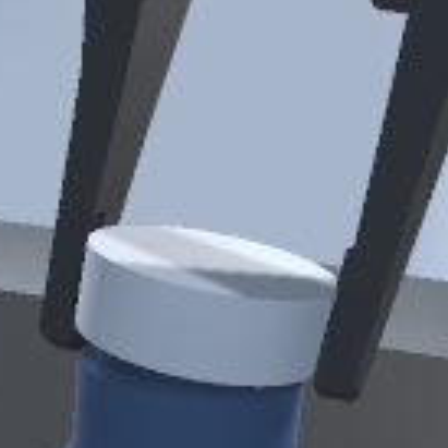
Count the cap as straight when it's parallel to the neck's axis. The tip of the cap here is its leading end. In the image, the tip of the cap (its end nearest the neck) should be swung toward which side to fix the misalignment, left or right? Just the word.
right

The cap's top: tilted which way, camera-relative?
Toward the camera.
